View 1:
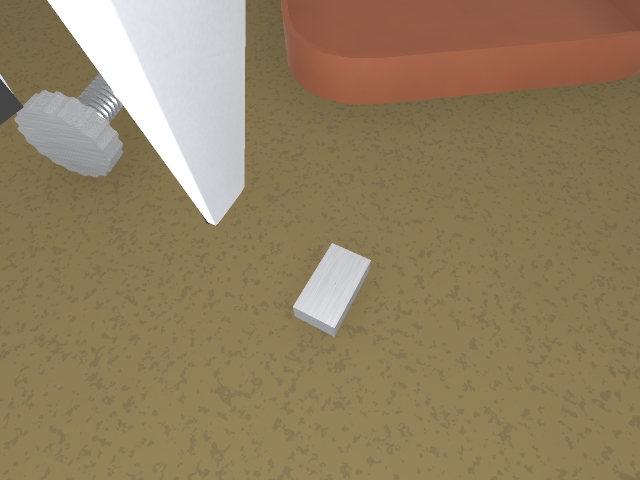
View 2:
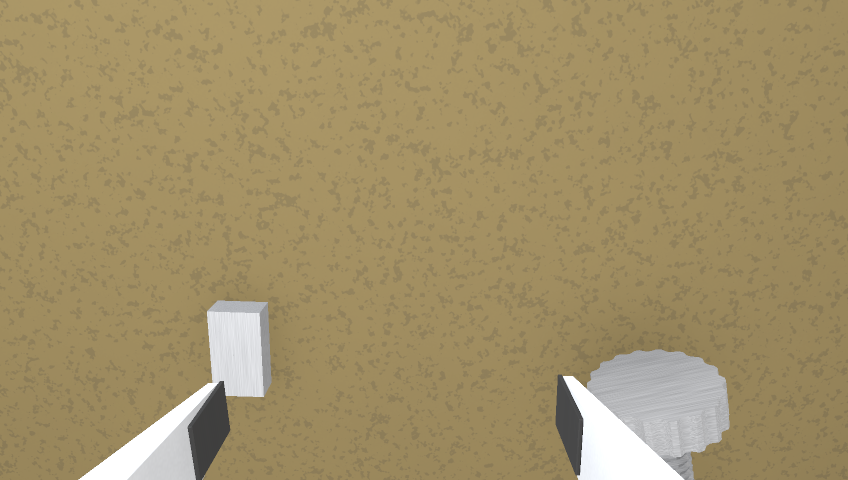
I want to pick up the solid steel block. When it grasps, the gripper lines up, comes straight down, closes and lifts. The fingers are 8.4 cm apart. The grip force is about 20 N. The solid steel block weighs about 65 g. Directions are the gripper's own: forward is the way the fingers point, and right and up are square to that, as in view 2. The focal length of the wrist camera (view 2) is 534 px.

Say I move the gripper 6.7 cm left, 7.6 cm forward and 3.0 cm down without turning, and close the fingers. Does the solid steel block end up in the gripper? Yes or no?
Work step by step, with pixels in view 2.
Open fingertips: (138, 367) and (343, 363)
Their height above the table: 0.5 cm
Way in: clear.
The fingers overlap it by 0.6 cm from their tips.
Width at the pads: 2.0 cm
Once gripped, the pads press on it head-on.
Weight: about 65 g
Center of mass: (240, 348), 0.8 cm horizontally from the middle of where it's gripped
The pads can hold that.
Answer: Yes

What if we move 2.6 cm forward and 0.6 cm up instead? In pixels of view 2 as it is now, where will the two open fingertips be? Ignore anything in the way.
(256, 340) and (536, 334)

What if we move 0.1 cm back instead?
(226, 407) and (557, 401)

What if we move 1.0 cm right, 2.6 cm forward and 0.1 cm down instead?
(292, 359) and (570, 354)

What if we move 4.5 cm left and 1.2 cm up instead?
(42, 366) and (378, 359)

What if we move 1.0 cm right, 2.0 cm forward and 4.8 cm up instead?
(268, 205) and (582, 198)

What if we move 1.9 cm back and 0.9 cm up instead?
(190, 418) and (580, 411)

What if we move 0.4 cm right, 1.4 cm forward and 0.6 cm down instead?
(262, 396) and (558, 390)
